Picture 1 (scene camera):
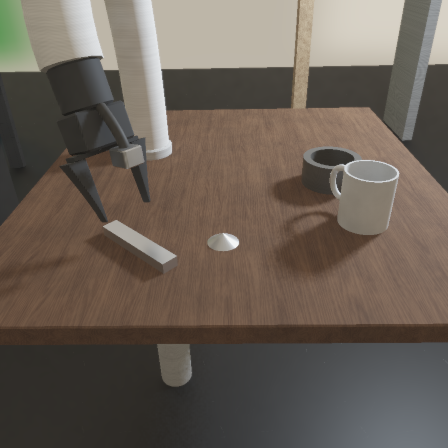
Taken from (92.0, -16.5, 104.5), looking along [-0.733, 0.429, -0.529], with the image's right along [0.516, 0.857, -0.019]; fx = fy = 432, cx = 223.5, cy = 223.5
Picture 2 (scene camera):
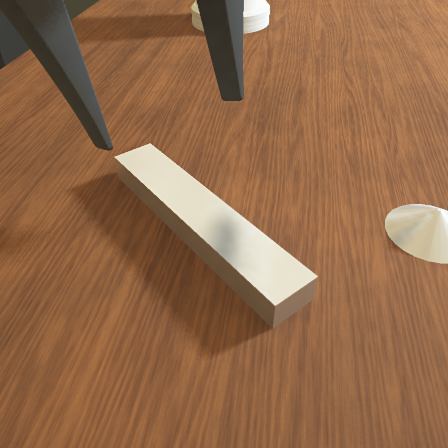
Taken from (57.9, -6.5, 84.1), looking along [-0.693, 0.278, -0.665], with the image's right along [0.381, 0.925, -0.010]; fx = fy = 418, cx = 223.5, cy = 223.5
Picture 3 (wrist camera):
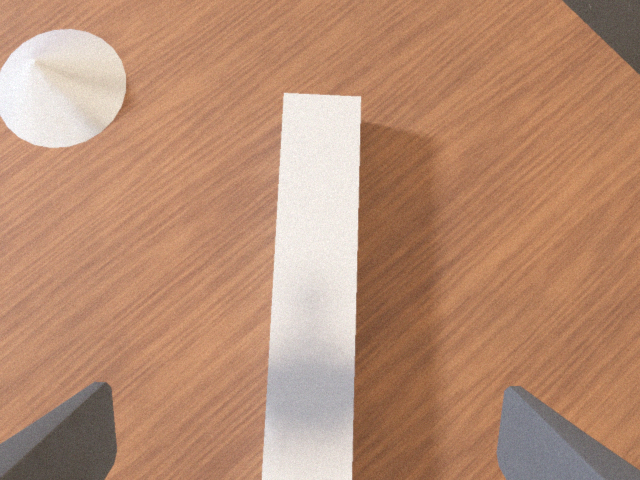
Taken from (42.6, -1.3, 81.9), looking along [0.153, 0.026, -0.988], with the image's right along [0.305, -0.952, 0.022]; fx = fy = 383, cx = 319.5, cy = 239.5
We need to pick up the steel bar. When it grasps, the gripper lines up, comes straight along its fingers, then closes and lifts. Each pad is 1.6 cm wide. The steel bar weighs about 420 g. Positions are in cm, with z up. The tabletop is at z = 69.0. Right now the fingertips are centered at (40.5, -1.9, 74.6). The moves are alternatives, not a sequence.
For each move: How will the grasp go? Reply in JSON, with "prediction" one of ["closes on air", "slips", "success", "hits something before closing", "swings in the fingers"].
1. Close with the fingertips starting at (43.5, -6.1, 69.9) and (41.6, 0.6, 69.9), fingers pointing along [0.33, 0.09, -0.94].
{"prediction": "success"}
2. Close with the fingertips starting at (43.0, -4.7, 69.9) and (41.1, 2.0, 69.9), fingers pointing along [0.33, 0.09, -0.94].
{"prediction": "success"}
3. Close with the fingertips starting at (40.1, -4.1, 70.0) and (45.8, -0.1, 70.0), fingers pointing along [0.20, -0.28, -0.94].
{"prediction": "hits something before closing"}
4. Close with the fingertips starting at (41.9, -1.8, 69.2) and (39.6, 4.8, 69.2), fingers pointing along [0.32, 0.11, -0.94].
{"prediction": "hits something before closing"}
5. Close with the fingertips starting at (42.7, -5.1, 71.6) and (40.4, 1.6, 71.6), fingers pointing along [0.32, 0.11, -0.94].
{"prediction": "closes on air"}
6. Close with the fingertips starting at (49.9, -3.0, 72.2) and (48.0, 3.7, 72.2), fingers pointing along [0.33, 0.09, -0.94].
{"prediction": "closes on air"}
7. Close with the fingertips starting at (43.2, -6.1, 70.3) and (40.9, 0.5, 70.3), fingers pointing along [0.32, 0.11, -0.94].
{"prediction": "success"}
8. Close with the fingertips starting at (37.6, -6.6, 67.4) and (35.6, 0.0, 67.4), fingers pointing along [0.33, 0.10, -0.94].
{"prediction": "hits something before closing"}
